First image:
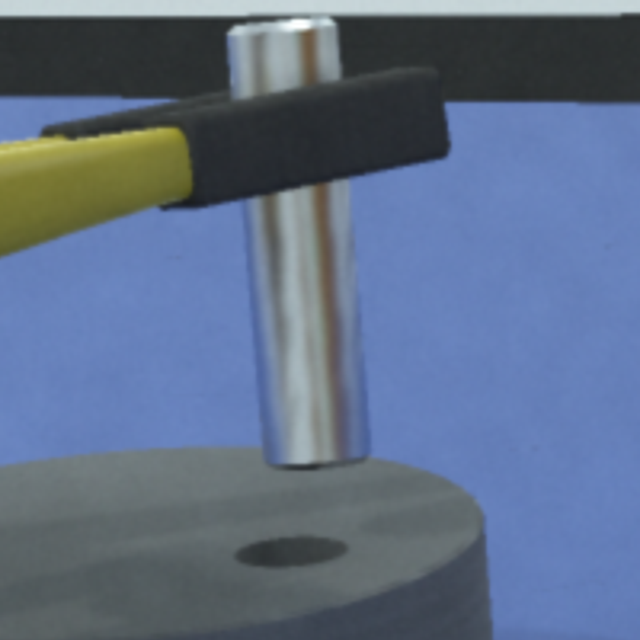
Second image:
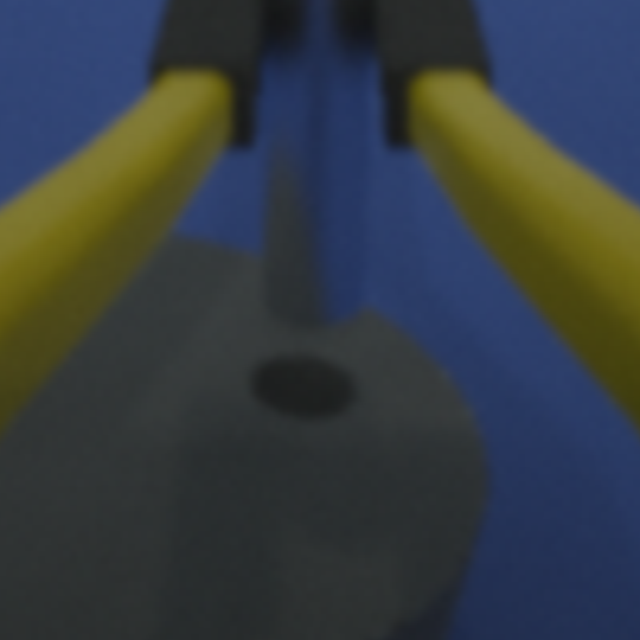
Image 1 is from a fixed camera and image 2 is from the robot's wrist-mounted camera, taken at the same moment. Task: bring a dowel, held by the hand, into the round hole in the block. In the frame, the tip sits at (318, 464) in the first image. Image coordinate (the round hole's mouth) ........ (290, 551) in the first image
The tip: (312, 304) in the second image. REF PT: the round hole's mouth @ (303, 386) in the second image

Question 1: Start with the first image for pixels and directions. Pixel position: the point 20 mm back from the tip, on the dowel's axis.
(300, 246)

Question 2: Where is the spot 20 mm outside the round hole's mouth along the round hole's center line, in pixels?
(272, 339)

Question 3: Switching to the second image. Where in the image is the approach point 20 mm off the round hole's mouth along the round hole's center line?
(334, 219)

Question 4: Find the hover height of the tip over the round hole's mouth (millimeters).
7.4

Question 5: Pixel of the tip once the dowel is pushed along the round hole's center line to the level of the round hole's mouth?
(302, 363)

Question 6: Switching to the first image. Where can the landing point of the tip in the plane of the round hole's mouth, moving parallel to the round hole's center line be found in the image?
(324, 542)

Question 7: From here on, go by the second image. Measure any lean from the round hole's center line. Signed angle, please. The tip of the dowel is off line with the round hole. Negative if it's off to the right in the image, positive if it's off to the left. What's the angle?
-7°

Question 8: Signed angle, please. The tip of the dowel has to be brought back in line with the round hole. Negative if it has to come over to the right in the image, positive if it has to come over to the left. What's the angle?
7°

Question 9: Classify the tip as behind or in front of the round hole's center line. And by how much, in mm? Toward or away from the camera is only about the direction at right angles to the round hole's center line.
3.8 mm behind

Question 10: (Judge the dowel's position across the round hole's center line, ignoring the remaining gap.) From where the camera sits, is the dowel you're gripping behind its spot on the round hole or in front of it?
Behind

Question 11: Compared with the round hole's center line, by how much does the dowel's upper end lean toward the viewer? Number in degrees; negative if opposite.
-4

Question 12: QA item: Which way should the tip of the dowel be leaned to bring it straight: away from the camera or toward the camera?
The tip should be leaned 4° away from the camera.

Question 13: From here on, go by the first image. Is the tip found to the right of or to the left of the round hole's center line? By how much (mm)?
3.1 mm right

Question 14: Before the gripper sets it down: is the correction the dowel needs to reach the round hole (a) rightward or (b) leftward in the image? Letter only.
b
